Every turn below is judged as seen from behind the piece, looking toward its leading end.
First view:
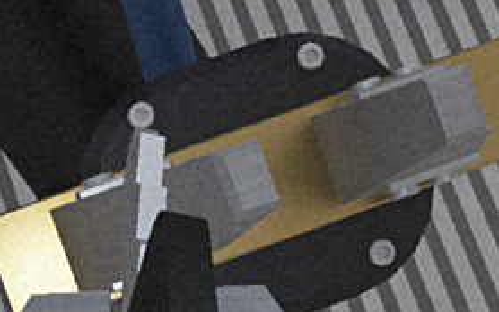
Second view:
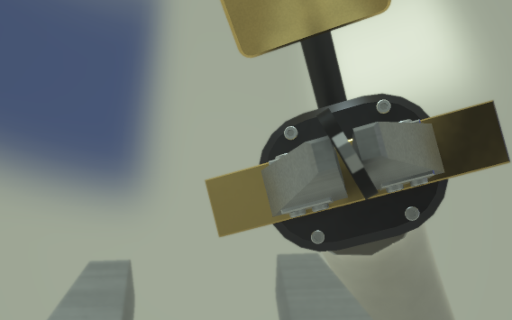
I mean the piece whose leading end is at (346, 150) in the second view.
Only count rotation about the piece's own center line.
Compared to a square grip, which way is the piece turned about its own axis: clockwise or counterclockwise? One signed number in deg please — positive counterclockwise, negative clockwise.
-15
